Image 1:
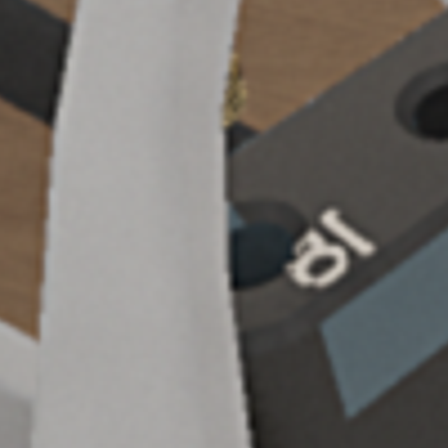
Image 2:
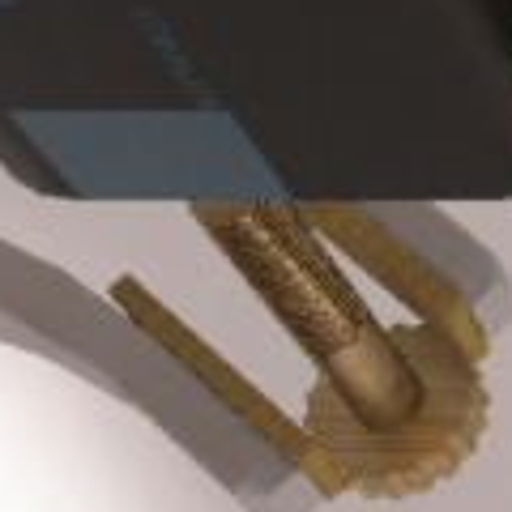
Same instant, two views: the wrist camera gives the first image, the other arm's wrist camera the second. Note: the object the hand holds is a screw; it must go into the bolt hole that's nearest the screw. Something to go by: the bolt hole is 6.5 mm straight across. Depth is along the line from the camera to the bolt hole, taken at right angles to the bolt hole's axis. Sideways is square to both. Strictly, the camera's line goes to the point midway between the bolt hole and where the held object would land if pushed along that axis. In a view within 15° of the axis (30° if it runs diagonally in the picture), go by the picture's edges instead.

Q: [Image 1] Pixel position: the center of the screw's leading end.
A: (204, 106)
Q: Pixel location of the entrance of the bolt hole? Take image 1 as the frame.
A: (248, 244)
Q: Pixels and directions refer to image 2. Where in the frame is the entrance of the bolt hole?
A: (147, 80)
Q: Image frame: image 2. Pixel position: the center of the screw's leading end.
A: (227, 187)
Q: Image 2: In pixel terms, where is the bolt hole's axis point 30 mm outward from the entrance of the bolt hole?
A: (301, 283)
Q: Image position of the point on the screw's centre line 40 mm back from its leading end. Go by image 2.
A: (400, 414)
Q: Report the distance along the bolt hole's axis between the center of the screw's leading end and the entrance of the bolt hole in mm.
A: 14.7 mm
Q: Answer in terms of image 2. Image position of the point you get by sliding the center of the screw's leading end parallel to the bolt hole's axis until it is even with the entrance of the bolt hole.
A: (146, 80)
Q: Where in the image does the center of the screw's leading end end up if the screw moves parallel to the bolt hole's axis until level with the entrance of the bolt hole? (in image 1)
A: (247, 244)
